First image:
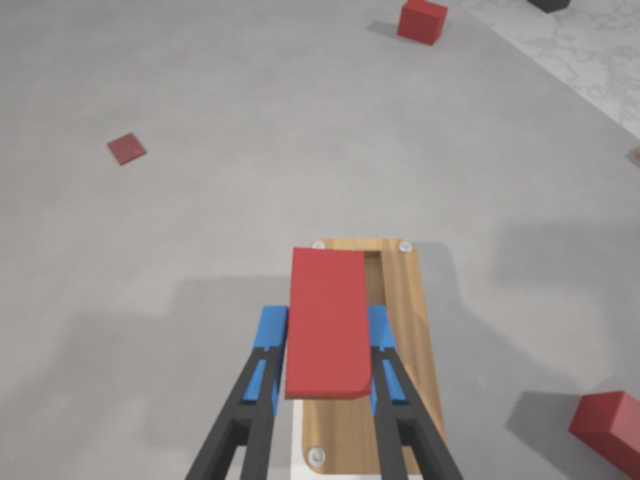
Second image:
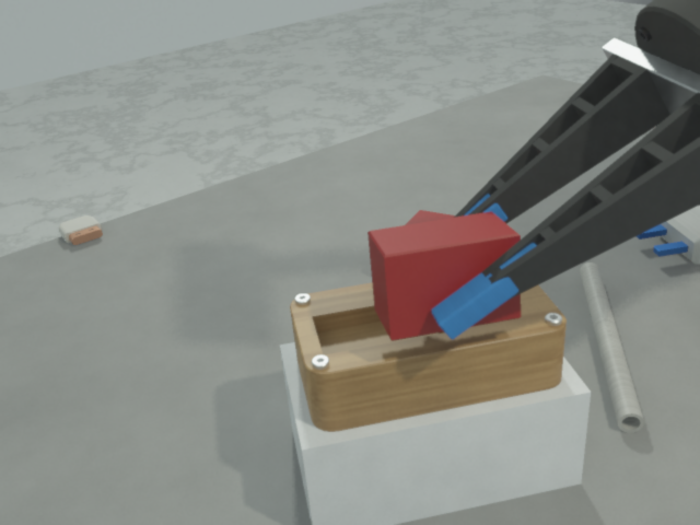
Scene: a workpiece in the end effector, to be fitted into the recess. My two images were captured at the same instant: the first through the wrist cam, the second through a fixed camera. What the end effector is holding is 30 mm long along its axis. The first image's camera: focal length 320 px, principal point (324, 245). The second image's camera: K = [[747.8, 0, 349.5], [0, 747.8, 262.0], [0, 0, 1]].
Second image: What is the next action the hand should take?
Tilt the workpiece's tail end 7 degrees toward the viewer, pivoting on its lower end. Shift the workpiece 23.7 mm to the left and 11.2 mm away from the viewer. Then slide it straight in.
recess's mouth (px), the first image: (357, 295)
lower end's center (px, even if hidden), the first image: (319, 336)
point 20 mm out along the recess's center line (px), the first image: (362, 277)
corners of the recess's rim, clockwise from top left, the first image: (328, 250), (381, 250), (390, 348), (329, 348)
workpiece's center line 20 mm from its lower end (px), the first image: (325, 322)
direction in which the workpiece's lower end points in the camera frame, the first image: [-0.12, 0.48, 0.87]
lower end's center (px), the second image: (445, 314)
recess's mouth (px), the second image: (378, 324)
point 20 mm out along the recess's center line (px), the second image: (375, 277)
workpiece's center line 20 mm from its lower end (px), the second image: (442, 261)
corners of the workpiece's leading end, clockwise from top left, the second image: (376, 311), (493, 291), (518, 318), (392, 341)
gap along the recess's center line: 10.5 mm
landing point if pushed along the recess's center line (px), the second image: (445, 339)
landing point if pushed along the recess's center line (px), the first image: (319, 342)
